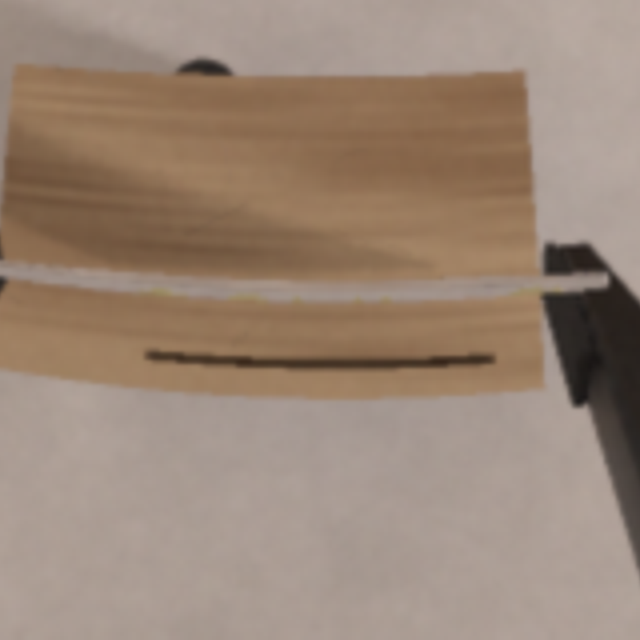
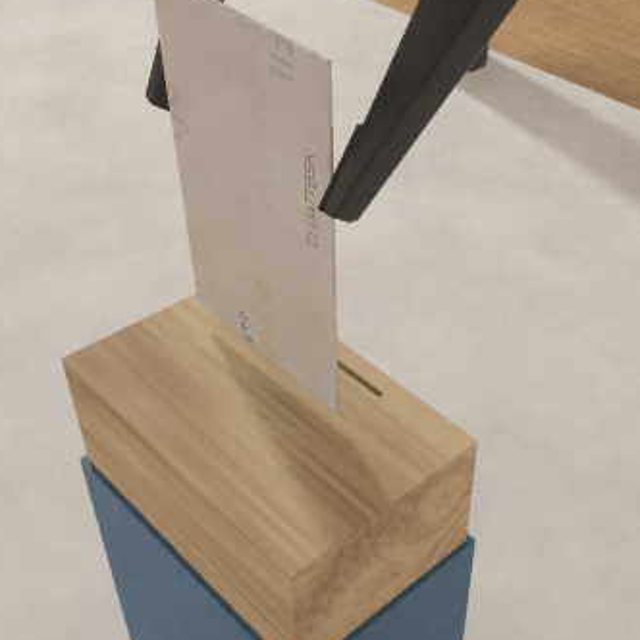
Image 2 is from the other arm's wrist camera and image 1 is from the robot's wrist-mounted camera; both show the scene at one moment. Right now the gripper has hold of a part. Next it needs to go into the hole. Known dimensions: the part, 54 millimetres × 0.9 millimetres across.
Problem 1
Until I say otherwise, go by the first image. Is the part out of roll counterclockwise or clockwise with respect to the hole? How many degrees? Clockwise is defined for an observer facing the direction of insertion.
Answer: 0 degrees

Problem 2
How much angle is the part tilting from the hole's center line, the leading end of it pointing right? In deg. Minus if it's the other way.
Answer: 1

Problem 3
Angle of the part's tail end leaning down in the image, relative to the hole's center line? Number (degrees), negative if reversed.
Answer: -1

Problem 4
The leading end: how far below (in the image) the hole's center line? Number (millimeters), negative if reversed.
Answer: -13.7
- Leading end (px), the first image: (314, 284)
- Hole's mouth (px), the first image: (317, 364)
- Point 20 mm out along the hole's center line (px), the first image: (308, 379)
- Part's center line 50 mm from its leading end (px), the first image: (271, 287)
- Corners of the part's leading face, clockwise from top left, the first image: (151, 273), (482, 276), (482, 282), (151, 279)
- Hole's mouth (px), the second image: (308, 340)
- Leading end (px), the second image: (264, 352)
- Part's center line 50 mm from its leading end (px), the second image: (248, 176)
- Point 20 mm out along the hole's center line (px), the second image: (305, 277)
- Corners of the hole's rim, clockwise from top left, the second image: (240, 293), (246, 291), (383, 392), (377, 396)
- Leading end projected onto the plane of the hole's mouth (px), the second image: (265, 364)
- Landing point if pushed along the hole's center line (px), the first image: (316, 283)
